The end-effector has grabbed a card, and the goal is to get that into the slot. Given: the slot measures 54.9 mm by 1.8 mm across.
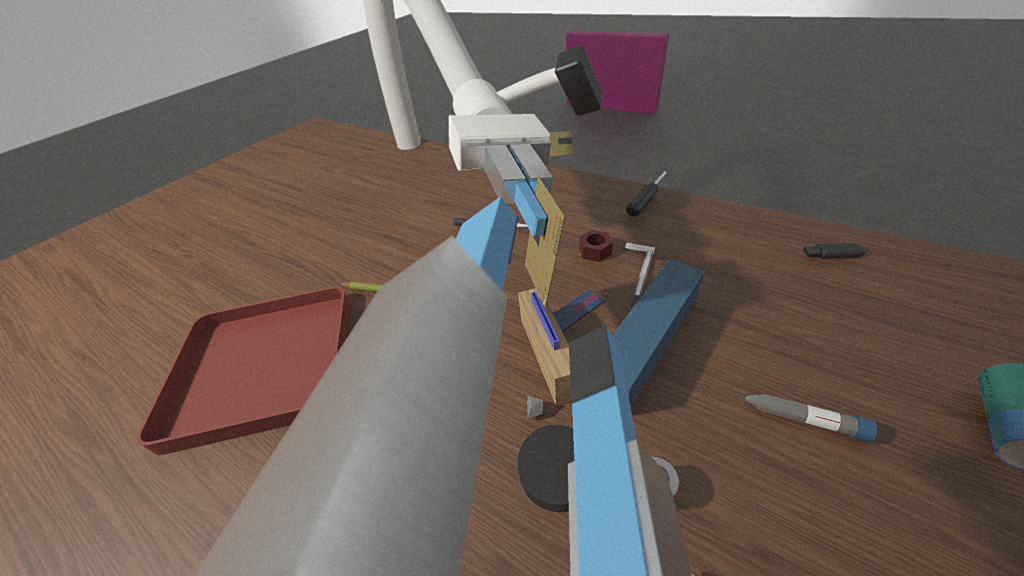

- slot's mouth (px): (544, 315)
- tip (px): (534, 285)
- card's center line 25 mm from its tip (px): (538, 262)
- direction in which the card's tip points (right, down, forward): [-0.08, 0.73, 0.68]
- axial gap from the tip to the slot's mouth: 9.9 mm
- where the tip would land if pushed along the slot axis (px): (535, 293)
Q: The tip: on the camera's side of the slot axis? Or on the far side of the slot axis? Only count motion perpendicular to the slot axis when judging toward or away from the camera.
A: far side
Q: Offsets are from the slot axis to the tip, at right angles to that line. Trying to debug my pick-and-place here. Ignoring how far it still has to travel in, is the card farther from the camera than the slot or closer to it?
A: Farther
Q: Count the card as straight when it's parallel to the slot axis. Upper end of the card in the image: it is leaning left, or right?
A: right
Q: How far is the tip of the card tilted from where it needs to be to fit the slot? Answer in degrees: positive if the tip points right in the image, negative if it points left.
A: -10.5°
